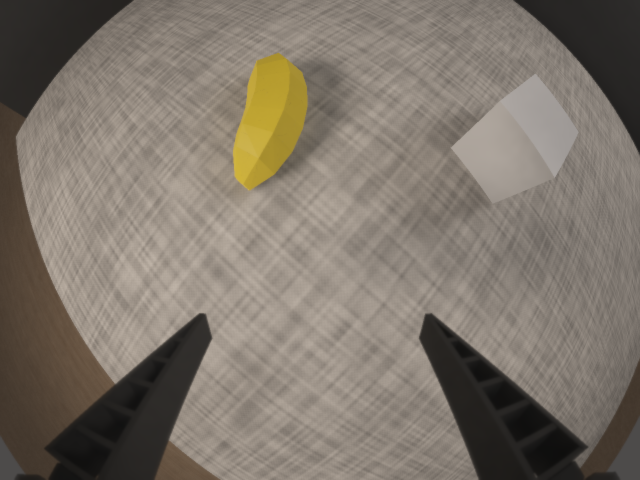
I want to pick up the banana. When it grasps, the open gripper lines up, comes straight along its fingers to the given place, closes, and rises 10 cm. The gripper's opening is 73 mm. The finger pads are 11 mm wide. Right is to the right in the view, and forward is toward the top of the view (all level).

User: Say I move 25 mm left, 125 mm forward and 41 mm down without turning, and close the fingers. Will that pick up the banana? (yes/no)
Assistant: yes

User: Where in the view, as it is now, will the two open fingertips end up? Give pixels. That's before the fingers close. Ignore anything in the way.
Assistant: [218, 97] and [335, 90]

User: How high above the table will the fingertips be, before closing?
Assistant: 11 mm

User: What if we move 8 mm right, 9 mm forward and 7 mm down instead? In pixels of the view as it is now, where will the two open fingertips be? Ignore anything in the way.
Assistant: [236, 299] and [433, 297]

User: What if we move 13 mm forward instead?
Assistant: [208, 288] and [422, 288]

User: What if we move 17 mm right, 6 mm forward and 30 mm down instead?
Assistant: [270, 300] and [428, 297]
